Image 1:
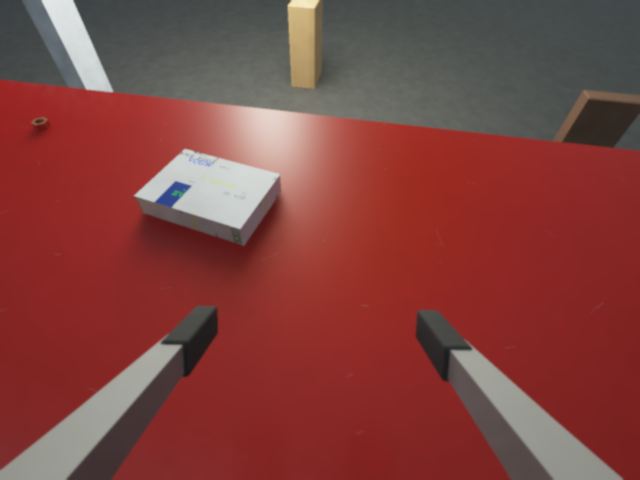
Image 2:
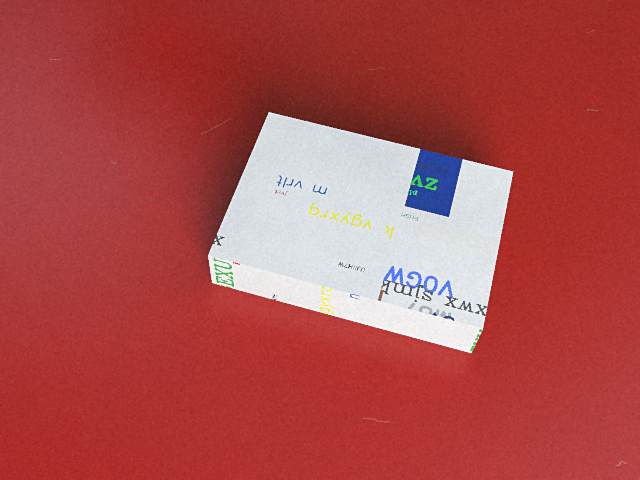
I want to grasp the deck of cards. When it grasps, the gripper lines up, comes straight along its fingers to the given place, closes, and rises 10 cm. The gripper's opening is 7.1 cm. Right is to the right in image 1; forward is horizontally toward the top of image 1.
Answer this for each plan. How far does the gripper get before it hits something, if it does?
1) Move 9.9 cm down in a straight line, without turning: About 8.3 cm
